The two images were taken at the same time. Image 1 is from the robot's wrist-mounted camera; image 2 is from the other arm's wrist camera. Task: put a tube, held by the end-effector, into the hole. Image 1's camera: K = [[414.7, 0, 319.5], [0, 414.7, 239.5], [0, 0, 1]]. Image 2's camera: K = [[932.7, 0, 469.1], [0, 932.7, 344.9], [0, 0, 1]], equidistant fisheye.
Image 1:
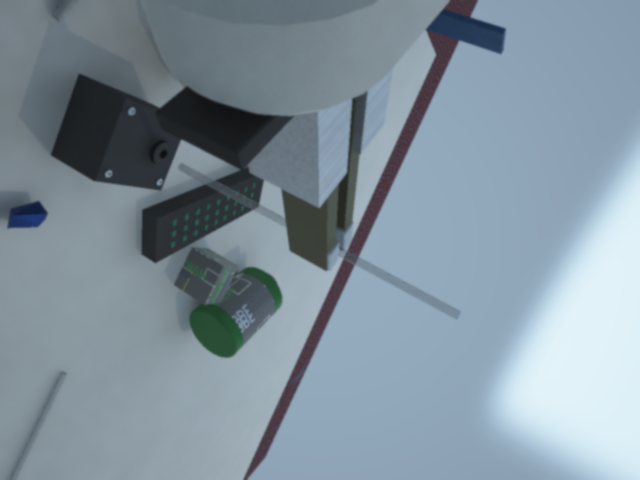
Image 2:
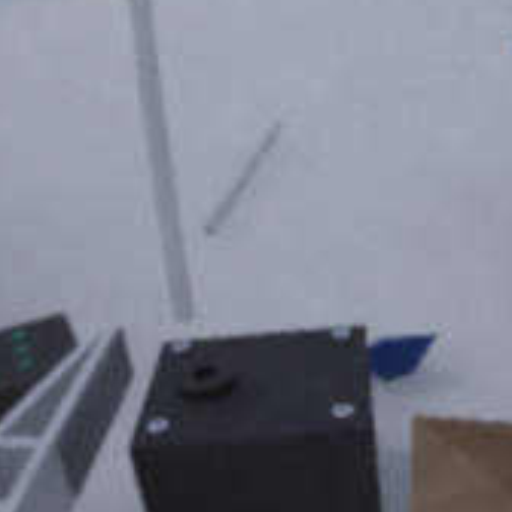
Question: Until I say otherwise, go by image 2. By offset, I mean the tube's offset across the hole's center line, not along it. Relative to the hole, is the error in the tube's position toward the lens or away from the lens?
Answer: Away from the lens
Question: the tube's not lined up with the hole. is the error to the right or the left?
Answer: to the left
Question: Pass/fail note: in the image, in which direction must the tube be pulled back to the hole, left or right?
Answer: Right
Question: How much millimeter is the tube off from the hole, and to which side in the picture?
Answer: 1.9 mm to the left
